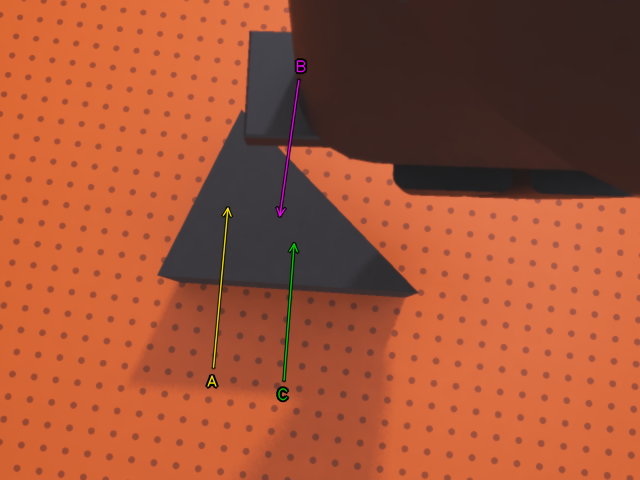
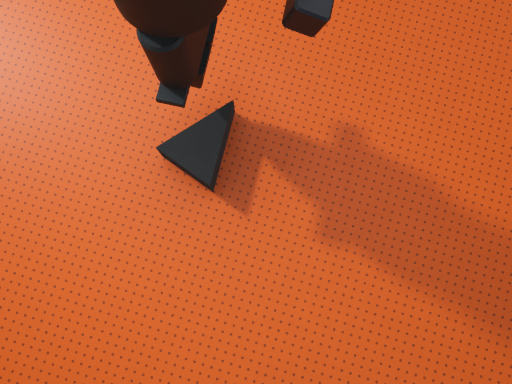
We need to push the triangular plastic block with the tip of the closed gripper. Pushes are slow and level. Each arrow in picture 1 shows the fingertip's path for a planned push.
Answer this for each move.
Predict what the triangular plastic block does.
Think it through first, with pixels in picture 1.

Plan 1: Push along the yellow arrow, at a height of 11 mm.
Center of mass: (275, 231)
Path: (213, 367) to (227, 208)
Looking along the push, its line passes 18 mm left of the center of mass.
Pushing on the left turns it clockwise.
Answer: It slides, and turns clockwise by about 30° (seen from above).
